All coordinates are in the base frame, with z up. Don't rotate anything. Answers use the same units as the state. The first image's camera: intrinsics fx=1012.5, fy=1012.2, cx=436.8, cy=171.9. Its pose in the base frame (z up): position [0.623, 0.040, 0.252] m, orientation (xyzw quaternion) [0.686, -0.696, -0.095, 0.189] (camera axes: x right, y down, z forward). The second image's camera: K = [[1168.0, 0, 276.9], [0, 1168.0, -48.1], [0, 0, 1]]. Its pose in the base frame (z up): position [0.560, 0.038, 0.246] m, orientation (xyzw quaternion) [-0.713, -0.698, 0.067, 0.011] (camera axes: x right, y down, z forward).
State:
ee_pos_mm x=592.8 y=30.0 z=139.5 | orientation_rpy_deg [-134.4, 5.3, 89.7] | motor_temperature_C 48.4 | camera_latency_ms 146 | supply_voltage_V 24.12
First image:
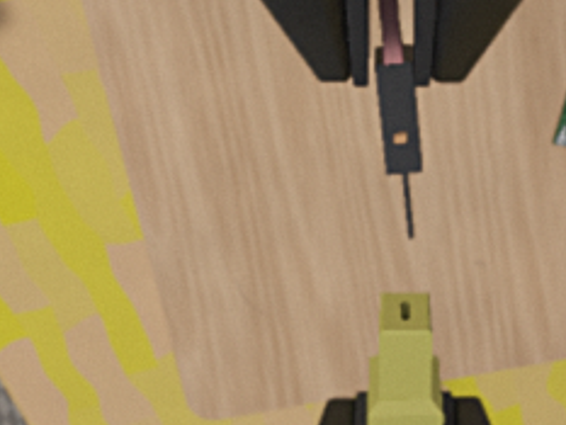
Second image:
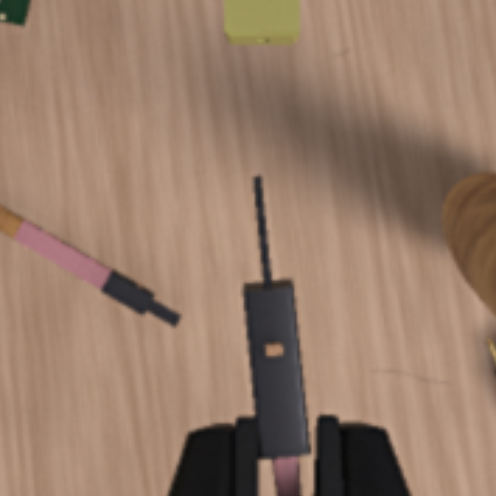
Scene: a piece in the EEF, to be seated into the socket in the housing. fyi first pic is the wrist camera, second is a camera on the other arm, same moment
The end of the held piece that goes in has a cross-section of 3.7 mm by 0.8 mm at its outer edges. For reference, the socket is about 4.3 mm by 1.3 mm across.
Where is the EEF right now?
x=592.8 y=30.0 z=139.5
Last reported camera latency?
146 ms
